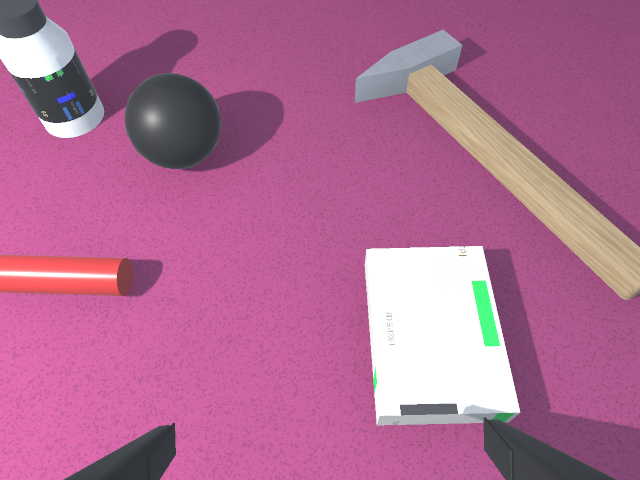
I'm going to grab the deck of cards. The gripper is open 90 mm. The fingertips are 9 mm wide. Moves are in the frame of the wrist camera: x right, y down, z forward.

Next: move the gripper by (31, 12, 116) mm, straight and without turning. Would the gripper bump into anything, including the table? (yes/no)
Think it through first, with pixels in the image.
Path of the gripper's tip: (329, 436) to (385, 373)
Height above the table: 114 mm to 10 mm
After 107 mm, a finger hits the deck of cards at (474, 385).
Answer: yes

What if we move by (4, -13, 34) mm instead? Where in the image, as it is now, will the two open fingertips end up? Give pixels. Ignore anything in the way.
(212, 366) and (463, 361)

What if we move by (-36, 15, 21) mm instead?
(85, 458) and (355, 453)

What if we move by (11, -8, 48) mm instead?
(239, 369) and (472, 364)

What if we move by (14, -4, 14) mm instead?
(230, 410) and (511, 405)

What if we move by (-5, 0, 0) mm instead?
(158, 438) and (465, 433)
